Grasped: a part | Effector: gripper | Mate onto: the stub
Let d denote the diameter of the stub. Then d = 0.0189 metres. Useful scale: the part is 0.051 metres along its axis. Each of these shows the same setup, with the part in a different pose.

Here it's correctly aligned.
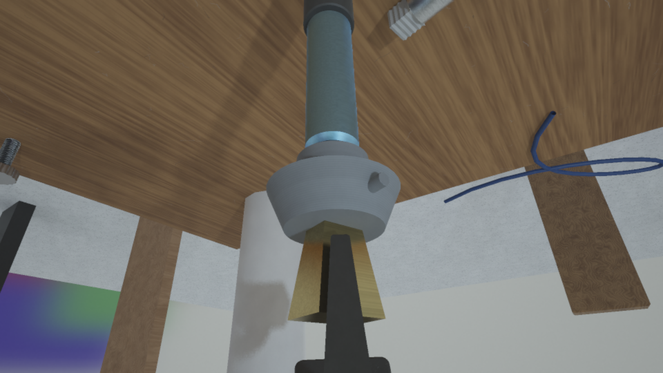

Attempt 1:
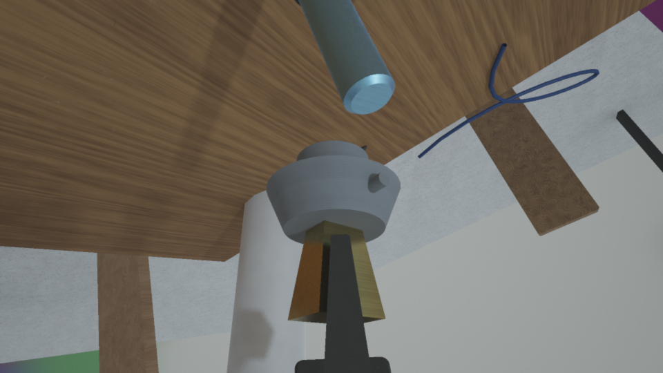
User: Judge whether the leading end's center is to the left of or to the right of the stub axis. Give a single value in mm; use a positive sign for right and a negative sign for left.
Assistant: -21
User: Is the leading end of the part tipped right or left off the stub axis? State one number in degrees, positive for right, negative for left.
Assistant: 16
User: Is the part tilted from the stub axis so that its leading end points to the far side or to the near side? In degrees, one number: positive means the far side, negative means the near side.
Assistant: 6
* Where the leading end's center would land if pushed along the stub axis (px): (320, 128)
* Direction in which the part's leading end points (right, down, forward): [-0.02, -0.88, 0.48]

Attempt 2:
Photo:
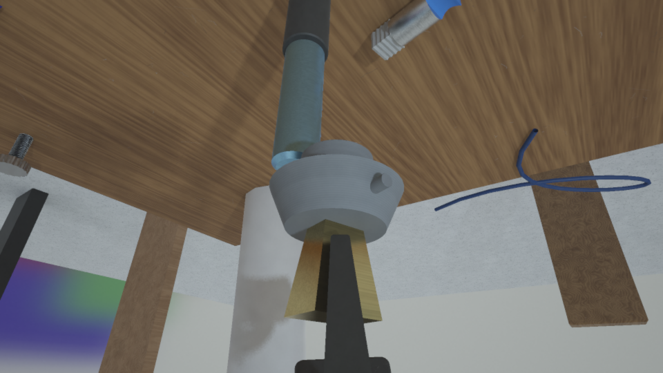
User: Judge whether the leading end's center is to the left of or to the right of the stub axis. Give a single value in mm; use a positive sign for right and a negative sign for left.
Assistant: 15
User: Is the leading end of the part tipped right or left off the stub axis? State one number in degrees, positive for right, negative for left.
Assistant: 0
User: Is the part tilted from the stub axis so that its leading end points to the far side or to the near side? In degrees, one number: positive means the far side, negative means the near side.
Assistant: 0
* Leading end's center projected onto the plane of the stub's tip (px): (337, 143)
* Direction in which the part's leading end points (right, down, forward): [0.03, -0.88, 0.48]

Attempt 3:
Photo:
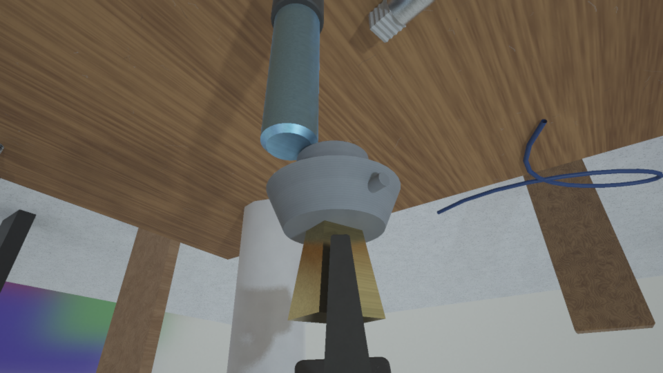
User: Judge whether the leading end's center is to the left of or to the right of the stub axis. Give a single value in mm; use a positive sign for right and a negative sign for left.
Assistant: 15
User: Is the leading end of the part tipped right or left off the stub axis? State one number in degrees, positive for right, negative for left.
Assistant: -1
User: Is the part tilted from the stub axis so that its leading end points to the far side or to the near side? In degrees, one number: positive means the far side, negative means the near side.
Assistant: -2
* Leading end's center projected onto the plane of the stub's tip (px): (332, 159)
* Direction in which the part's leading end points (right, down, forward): [-0.02, -0.88, 0.48]

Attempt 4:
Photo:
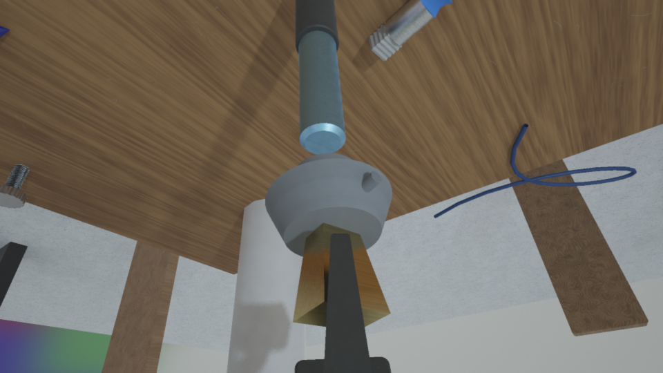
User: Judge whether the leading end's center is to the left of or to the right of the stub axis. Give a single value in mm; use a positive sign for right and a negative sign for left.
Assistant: 1
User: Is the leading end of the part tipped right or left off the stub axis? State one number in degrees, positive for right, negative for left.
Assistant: -2
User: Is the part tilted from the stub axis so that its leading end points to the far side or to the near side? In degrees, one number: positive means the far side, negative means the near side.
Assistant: 5
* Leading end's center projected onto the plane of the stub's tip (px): (323, 135)
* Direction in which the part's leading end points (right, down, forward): [-0.09, -0.77, 0.63]

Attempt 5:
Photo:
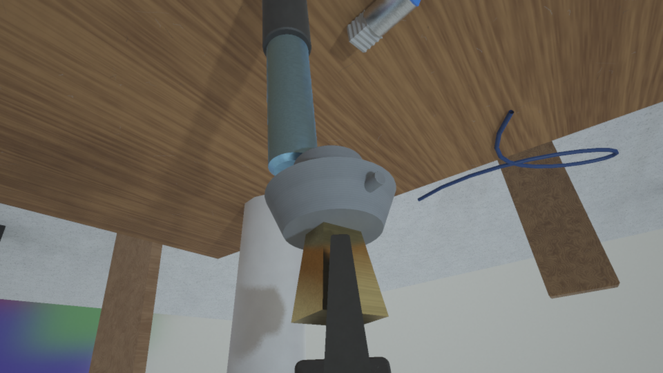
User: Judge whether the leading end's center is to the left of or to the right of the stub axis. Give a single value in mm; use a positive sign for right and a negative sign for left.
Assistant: 12
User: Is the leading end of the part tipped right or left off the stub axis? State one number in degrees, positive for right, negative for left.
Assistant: 2
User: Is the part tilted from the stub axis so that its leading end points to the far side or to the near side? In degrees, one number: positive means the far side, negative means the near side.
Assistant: 4
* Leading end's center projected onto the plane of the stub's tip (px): (327, 158)
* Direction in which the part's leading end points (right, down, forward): [-0.06, -0.85, 0.53]

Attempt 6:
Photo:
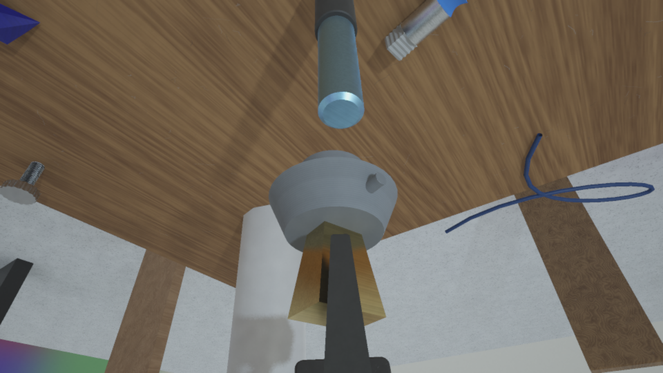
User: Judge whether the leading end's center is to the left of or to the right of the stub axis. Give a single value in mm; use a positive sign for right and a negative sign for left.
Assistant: -4
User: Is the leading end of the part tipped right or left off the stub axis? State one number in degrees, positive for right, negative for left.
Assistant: 0
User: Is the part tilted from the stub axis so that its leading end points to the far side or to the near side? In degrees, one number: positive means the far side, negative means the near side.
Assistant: -1
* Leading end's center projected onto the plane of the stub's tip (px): (330, 120)
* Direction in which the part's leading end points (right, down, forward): [-0.02, -0.79, 0.61]

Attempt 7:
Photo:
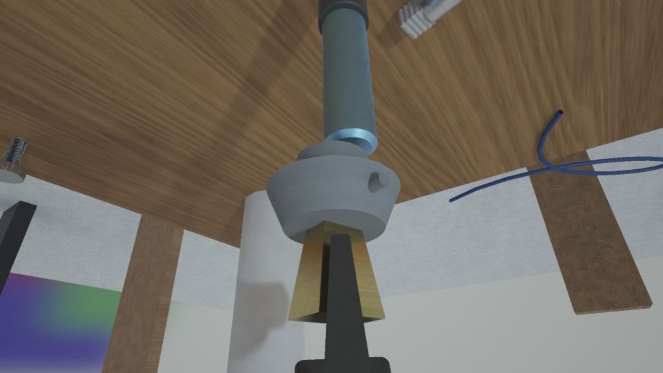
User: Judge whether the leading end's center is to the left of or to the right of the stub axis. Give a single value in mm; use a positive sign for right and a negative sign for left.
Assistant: -6
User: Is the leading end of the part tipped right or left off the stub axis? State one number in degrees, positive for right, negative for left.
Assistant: 0
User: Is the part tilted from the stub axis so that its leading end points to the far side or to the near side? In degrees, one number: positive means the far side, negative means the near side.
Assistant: 0
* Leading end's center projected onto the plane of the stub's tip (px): (332, 150)
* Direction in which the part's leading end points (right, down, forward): [-0.02, -0.88, 0.48]
